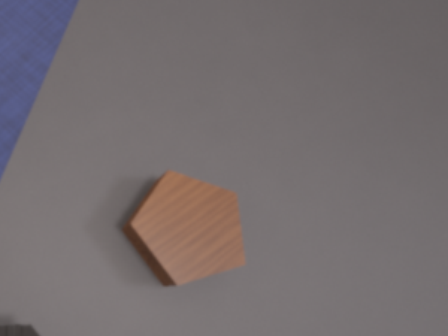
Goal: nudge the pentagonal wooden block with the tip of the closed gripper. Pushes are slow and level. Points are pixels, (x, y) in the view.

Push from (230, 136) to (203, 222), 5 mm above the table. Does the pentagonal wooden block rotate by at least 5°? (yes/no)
yes

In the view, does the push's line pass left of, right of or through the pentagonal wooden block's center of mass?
Right of it
